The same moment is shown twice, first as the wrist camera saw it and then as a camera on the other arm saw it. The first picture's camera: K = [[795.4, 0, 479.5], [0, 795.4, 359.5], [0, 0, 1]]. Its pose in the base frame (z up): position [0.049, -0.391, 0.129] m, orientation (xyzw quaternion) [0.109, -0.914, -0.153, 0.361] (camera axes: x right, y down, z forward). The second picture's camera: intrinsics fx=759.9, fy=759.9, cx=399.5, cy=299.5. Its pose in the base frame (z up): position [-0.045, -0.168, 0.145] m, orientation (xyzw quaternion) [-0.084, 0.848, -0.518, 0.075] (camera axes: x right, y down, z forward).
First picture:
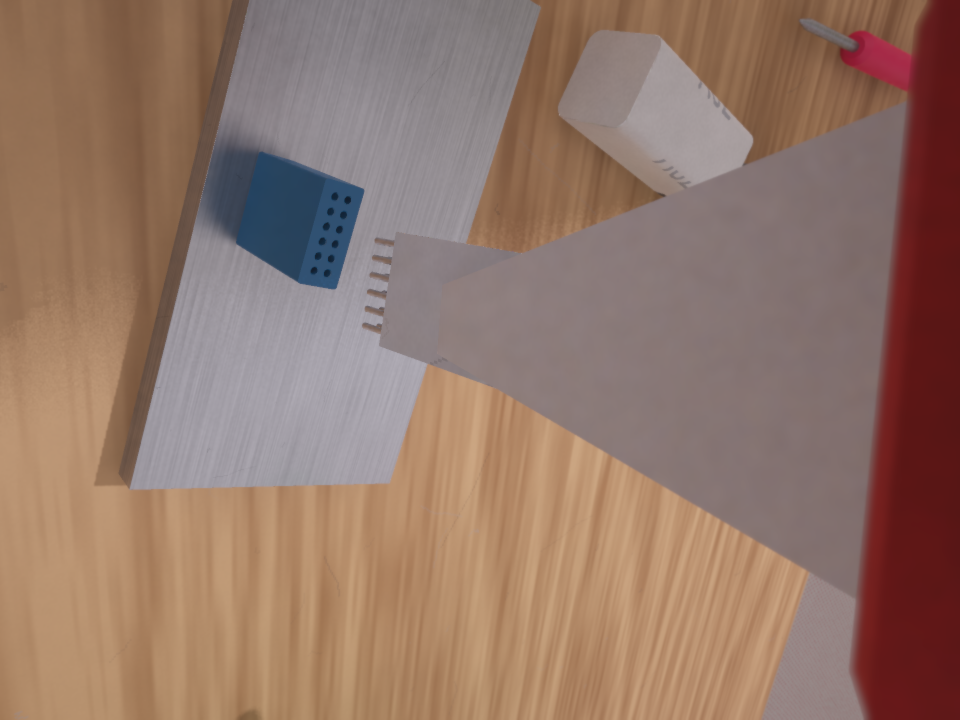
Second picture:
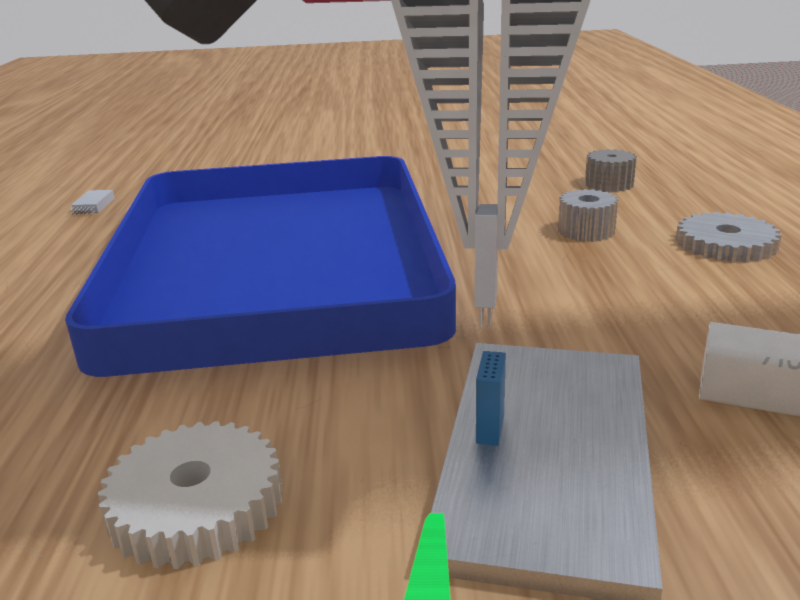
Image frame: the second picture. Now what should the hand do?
Swing the gripped part's tail end 9° toward the camera, pivoting on its tip. Turn it 4° clockwise, as seen from its tail end. Move the gripped part 2 mm right and 3 mm away from the camera. Then guide it straight in.
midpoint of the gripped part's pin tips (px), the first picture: (377, 284)
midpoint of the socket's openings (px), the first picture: (331, 235)
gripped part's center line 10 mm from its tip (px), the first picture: (417, 294)
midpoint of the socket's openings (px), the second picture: (491, 365)
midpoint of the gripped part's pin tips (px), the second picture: (485, 319)
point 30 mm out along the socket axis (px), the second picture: (492, 281)
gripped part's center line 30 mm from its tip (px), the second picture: (487, 223)
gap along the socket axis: 18 mm
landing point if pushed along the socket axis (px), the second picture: (485, 370)
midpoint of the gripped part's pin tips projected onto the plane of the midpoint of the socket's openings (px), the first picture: (318, 251)
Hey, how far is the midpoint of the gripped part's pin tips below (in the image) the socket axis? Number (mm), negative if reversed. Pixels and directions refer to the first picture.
3
